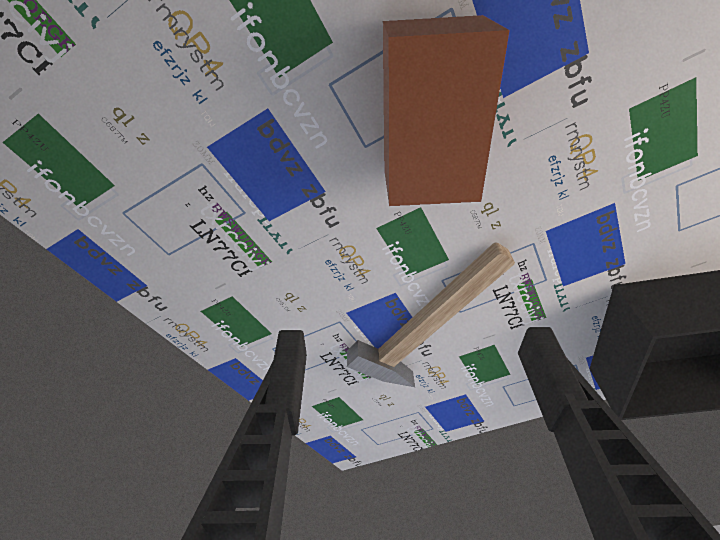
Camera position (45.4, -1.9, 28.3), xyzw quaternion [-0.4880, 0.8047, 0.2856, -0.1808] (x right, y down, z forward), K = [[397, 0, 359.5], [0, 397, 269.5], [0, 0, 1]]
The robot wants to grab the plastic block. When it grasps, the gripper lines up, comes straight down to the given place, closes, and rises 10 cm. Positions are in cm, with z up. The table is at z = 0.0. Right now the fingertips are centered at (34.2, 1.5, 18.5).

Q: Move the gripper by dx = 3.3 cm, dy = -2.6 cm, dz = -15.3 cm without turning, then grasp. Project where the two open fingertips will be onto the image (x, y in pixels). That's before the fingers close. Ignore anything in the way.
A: (337, 101) and (470, 100)

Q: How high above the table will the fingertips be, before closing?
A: 3.2 cm

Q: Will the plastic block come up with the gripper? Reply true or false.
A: false

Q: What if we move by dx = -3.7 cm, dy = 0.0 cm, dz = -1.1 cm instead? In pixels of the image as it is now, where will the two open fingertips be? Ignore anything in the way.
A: (351, 371) and (532, 368)

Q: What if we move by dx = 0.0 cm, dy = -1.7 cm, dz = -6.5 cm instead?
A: (346, 229) and (512, 227)

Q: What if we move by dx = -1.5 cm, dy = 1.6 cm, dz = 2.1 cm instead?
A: (283, 425) and (505, 422)

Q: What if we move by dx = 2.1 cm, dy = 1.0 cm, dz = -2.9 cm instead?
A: (263, 264) and (462, 262)

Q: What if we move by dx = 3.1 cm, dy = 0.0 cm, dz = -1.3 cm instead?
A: (262, 263) and (489, 261)

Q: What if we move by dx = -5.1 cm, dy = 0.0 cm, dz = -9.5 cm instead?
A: (362, 272) and (490, 271)

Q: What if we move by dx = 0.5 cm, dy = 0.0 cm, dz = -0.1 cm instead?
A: (298, 334) and (518, 331)

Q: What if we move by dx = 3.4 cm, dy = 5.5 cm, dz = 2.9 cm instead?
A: (85, 406) and (349, 402)
